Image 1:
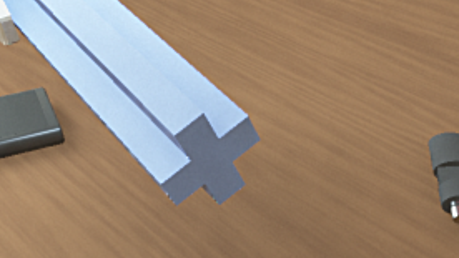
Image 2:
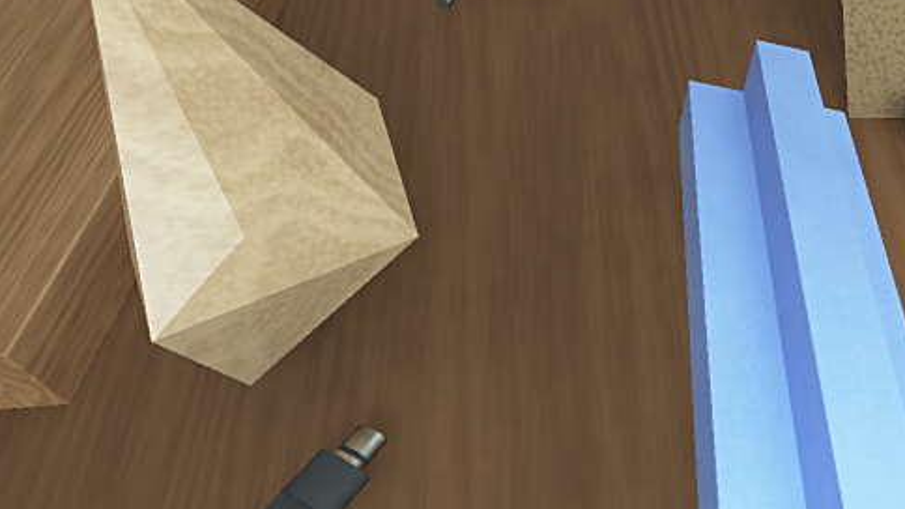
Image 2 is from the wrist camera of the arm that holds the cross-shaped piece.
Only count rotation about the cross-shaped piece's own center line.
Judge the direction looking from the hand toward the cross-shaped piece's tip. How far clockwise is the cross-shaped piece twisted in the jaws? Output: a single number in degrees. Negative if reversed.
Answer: 16.2

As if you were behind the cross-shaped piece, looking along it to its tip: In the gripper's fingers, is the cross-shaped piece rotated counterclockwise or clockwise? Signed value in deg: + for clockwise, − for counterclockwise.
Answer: 16.2

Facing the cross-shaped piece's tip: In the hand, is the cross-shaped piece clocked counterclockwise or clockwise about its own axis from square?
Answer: counterclockwise

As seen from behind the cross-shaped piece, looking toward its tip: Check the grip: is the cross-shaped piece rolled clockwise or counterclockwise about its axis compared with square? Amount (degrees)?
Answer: clockwise, 16.2°
